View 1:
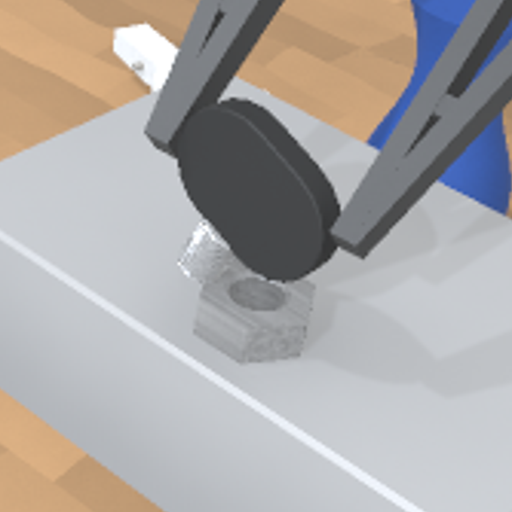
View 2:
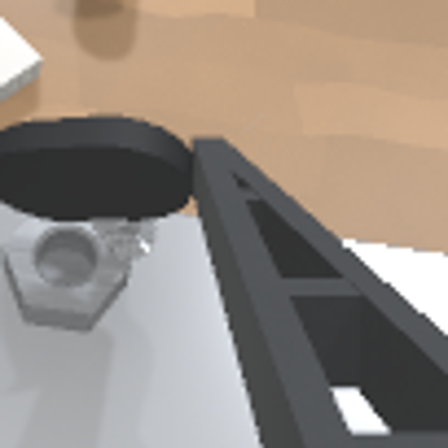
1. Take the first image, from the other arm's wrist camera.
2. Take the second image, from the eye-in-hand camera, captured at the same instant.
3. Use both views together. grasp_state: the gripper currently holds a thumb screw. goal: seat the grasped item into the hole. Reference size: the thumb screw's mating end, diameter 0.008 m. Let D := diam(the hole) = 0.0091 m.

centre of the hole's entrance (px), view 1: x=257, y=291
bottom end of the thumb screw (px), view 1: x=199, y=264
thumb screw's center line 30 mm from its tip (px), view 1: x=286, y=153
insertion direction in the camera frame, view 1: [-0.06, 0.79, 0.61]
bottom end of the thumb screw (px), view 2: x=132, y=238
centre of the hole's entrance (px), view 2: x=67, y=255
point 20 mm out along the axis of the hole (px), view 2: x=75, y=194
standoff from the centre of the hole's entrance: 0.16 cm
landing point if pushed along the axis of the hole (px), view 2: x=131, y=242
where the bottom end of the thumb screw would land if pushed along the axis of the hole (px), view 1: x=198, y=272

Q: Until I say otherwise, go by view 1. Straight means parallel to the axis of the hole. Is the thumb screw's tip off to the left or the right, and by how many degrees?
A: The left, 20°

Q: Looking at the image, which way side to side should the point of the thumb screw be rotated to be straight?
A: Right

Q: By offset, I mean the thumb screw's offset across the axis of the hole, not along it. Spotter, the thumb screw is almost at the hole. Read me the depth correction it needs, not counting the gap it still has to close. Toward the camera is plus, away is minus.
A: +2.4 mm

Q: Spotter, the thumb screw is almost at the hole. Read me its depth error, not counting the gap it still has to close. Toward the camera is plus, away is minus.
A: -2.4 mm

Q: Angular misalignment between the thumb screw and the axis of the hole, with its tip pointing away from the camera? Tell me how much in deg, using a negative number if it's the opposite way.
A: 14
